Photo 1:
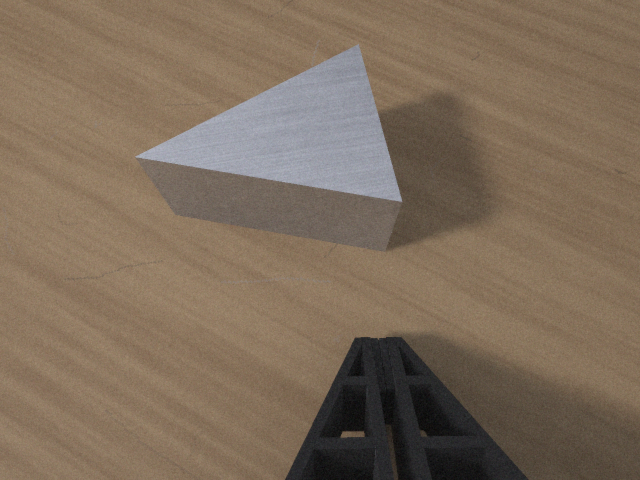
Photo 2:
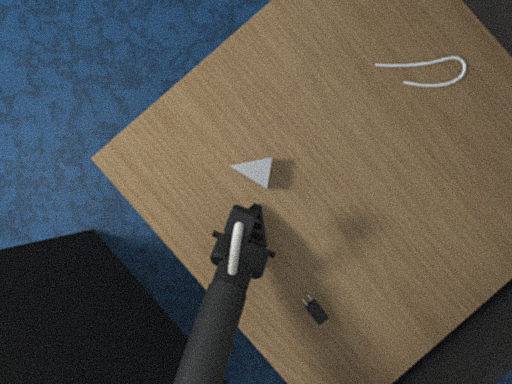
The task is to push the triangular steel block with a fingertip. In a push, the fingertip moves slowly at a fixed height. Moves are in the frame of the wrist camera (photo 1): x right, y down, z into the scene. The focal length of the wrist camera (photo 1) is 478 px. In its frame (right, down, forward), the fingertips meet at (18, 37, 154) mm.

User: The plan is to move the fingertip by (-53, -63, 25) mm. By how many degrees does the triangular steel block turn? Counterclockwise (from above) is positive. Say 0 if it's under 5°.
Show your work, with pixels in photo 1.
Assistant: The push goes from (377, 354) to (226, 169).
In photo 1, it goes mostly up.
The center of mass is at (302, 165). Projected to the push's height, it's at (303, 184).
The push's line passes left of the center of mass.
Pushing up, left of the center of mass, turns it clockwise.
Answer: -30
